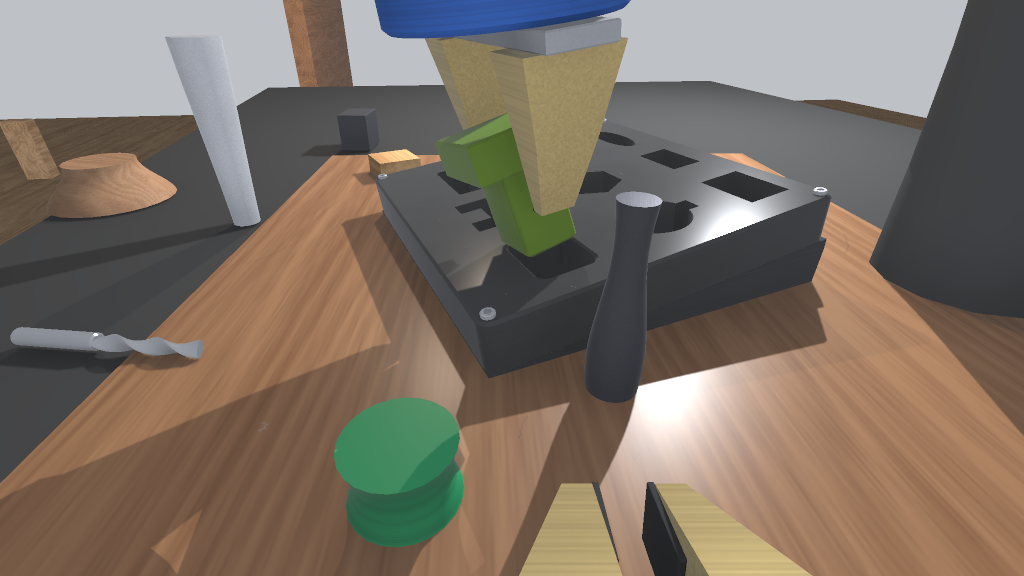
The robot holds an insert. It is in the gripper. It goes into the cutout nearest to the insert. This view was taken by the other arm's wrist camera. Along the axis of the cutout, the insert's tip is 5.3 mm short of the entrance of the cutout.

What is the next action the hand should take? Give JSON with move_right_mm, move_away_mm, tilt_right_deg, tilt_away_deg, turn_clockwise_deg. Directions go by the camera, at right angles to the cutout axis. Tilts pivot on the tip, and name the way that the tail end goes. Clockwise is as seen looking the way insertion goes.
{"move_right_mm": 4.8, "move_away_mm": -2.1, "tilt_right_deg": 12, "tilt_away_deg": -6, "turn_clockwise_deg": 0}

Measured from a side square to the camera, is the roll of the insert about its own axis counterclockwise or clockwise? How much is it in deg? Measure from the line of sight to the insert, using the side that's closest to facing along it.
20 degrees counterclockwise

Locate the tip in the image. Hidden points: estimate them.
(537, 239)

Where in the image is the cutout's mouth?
(549, 251)

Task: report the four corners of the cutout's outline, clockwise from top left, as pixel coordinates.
(503, 244), (556, 227), (600, 258), (541, 280)

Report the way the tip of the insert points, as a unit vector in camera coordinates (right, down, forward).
[0.31, 0.85, 0.43]

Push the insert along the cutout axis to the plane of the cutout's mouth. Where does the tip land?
(538, 249)
